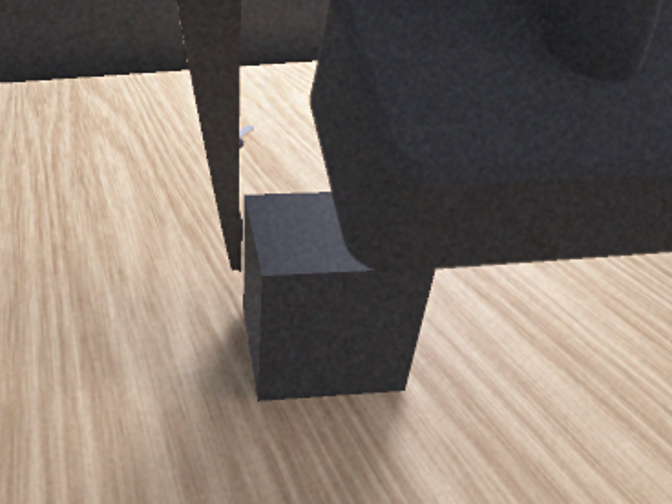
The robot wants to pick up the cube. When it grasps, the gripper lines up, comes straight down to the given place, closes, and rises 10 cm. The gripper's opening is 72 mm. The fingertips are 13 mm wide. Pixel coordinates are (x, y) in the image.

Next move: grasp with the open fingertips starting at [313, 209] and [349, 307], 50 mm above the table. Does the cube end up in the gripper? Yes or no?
Yes
